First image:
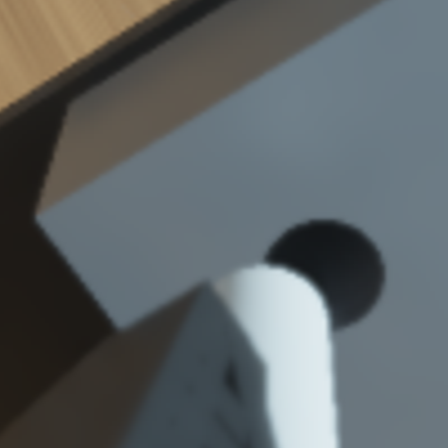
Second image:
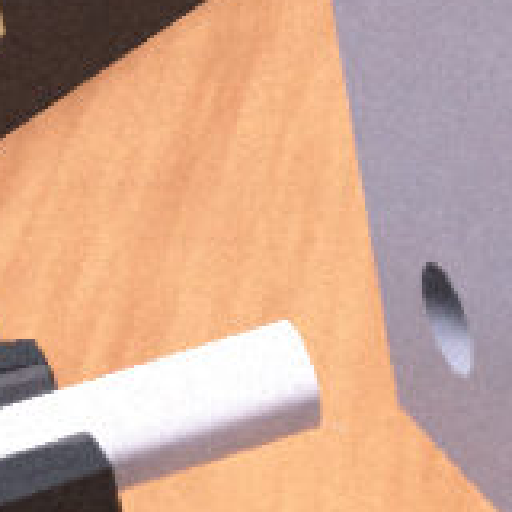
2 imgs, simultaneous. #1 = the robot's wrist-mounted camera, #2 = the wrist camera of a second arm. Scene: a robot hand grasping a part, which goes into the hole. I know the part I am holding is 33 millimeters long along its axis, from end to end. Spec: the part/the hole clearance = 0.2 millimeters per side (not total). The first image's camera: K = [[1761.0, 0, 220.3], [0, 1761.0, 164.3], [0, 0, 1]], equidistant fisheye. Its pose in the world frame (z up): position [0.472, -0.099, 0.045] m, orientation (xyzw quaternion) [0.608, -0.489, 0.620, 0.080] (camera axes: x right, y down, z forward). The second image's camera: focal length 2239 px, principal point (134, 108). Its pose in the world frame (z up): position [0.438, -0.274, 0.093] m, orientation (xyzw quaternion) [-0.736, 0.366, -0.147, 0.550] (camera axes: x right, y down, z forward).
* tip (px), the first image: (261, 326)
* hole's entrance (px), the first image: (322, 276)
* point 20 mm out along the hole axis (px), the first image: (333, 432)
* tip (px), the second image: (300, 374)
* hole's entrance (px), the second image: (446, 318)
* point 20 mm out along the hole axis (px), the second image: (169, 406)
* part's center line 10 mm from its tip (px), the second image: (163, 418)
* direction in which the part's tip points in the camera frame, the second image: [0.94, -0.27, 0.20]
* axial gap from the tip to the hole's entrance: 9.9 mm
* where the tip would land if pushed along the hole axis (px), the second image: (432, 332)
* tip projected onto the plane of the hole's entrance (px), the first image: (261, 256)
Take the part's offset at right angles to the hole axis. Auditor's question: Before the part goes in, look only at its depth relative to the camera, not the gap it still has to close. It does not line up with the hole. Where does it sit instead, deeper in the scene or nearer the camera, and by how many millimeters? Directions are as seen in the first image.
Nearer the camera, 1.5 mm
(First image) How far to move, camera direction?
1.5 mm away from the camera.
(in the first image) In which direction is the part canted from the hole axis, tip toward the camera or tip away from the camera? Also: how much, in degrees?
0.1° toward
